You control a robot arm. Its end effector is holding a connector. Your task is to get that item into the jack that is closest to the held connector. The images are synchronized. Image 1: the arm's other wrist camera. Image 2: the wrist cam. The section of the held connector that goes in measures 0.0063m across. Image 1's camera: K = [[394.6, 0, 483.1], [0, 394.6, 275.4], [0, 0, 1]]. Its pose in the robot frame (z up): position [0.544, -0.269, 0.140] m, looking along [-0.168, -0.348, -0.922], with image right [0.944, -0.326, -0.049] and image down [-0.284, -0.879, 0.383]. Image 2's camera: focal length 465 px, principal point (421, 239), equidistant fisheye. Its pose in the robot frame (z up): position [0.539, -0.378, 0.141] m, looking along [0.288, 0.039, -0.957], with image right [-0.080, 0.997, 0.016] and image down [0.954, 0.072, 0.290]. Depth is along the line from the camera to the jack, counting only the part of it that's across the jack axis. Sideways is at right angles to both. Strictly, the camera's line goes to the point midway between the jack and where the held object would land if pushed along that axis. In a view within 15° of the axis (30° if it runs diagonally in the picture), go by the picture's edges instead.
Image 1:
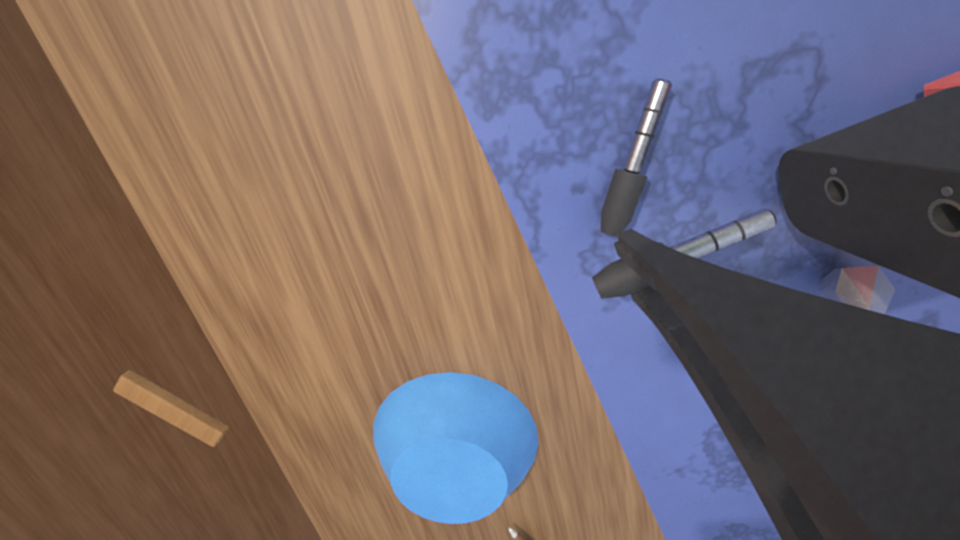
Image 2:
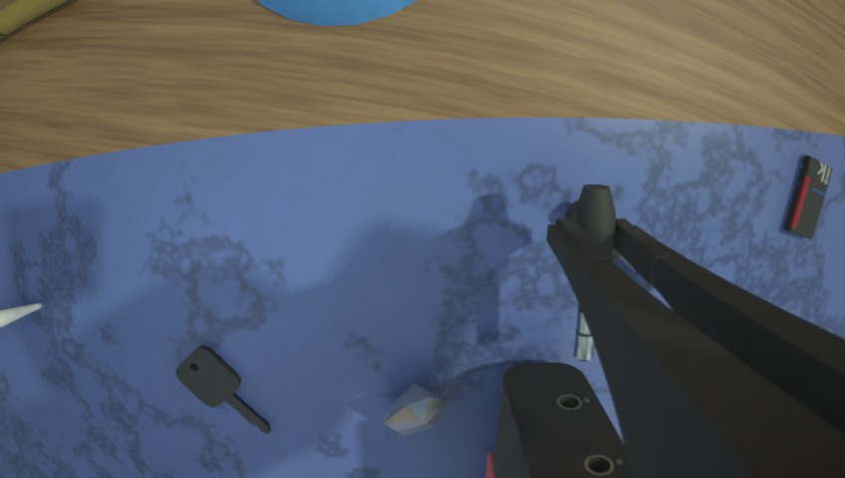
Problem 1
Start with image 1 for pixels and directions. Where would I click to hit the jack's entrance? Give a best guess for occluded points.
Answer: (836, 191)
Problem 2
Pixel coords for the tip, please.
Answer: (771, 216)
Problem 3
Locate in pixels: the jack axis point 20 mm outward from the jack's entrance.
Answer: (762, 217)
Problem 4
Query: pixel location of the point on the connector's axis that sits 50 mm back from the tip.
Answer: (605, 284)
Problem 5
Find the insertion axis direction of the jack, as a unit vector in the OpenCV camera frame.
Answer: [0.91, -0.35, -0.20]
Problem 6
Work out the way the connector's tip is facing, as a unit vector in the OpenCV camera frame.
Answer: [0.89, -0.40, -0.21]
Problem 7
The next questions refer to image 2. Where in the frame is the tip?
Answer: (583, 357)
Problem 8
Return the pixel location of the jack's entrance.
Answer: (569, 402)
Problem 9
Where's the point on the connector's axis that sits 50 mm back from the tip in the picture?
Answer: (596, 196)
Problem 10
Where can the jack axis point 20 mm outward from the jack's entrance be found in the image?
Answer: (578, 350)
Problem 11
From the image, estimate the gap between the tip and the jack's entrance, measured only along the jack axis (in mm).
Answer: 19 mm
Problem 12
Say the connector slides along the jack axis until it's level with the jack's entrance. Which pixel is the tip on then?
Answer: (573, 407)
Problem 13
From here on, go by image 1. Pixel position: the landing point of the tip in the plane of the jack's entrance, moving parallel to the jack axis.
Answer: (844, 190)
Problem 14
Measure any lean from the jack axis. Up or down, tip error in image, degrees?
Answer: Up 2°
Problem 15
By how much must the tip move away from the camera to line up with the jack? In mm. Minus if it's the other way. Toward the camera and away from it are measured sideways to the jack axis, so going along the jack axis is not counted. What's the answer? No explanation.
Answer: 3
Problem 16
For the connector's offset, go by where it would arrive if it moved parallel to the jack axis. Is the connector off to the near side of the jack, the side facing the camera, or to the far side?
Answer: near
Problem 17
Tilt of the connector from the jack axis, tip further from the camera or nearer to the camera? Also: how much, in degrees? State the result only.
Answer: Nearer, 1 deg
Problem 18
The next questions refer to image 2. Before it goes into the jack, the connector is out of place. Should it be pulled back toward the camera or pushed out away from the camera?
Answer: Pushed out
